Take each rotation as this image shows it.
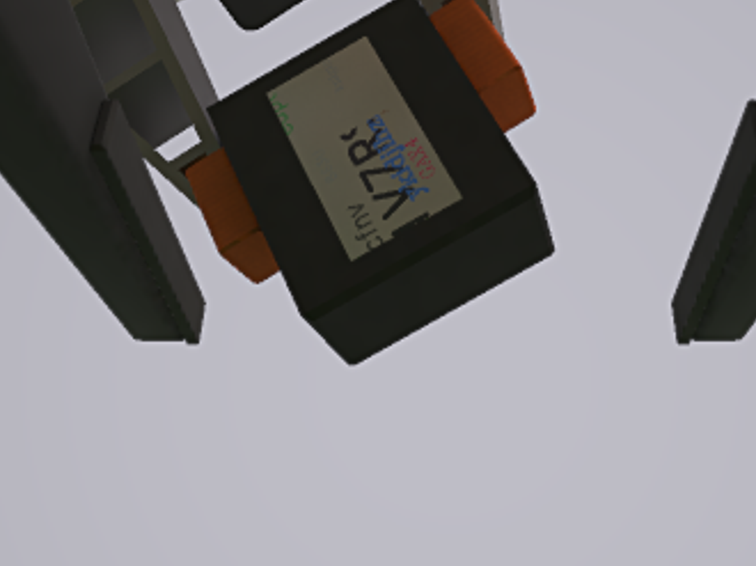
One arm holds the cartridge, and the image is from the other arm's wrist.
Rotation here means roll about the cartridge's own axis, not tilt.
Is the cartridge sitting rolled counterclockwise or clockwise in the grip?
clockwise
